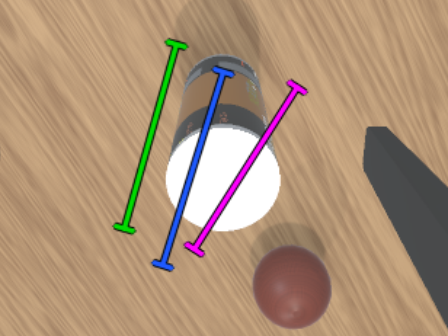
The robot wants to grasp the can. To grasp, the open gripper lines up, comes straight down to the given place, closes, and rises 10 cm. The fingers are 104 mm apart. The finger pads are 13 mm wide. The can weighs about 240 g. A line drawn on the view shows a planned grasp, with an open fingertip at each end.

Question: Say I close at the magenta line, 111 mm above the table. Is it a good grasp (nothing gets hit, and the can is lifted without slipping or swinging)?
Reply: Yes
